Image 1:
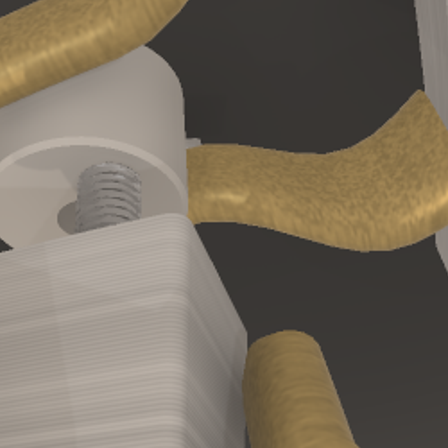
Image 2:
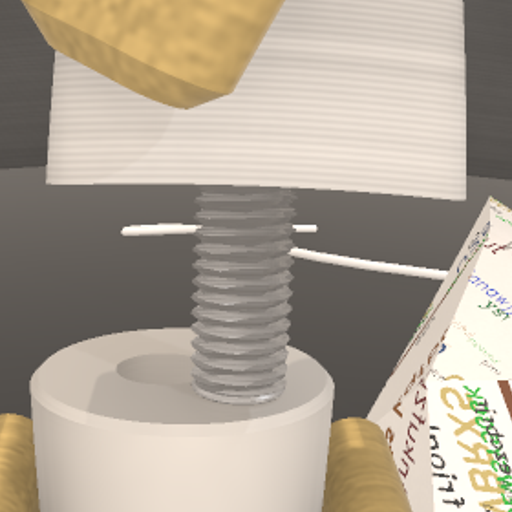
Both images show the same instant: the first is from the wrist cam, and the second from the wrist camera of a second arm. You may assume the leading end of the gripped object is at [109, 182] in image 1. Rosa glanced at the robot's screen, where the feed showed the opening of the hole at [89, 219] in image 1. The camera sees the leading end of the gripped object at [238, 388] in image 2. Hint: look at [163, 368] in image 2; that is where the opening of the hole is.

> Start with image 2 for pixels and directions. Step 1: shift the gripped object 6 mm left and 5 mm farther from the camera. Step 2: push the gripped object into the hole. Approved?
Yes. It's already straight, so go ahead.
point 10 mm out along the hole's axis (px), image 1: [86, 283]
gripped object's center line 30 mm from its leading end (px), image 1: [103, 407]
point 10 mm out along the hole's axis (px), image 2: [164, 256]
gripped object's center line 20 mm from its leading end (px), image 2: [247, 141]
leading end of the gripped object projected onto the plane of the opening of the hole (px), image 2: [238, 390]
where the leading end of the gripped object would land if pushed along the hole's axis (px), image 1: [109, 181]

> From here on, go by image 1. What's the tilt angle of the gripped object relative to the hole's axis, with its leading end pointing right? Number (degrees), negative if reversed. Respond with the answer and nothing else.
0
